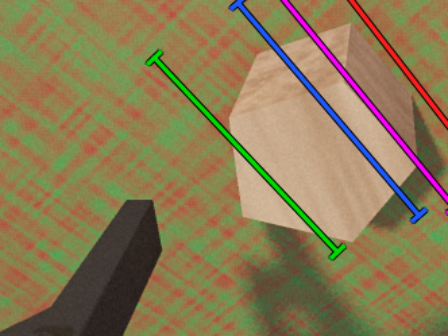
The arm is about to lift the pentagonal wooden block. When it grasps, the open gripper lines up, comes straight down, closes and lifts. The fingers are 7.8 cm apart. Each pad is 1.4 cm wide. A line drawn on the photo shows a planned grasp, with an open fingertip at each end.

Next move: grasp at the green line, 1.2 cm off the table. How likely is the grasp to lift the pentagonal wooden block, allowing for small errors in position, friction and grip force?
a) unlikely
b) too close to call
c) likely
a
